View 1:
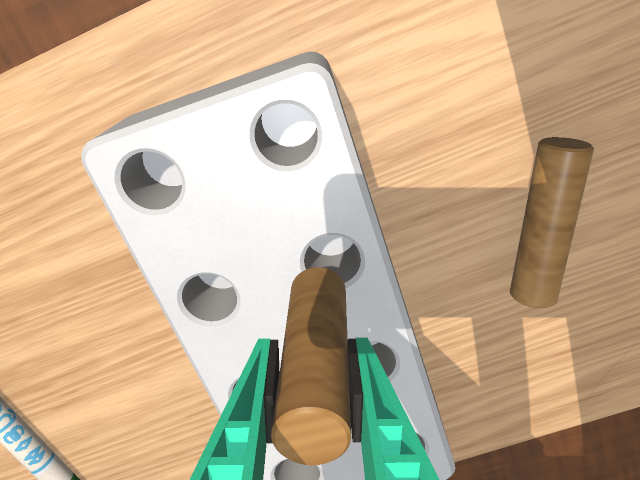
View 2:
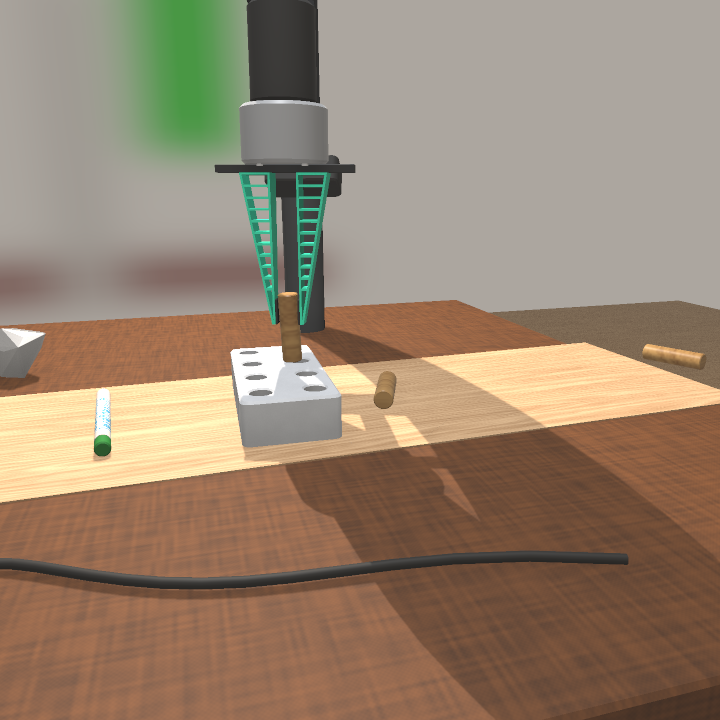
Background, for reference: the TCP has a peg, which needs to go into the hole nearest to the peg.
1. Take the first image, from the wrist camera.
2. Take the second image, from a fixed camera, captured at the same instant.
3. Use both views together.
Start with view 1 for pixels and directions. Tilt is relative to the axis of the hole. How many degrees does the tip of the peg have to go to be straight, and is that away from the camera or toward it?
2°, away from the camera
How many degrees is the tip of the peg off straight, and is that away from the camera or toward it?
2°, toward the camera
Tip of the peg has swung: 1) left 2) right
2
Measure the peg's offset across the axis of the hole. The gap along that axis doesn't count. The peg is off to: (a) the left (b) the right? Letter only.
a
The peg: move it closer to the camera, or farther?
Closer
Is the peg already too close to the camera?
No
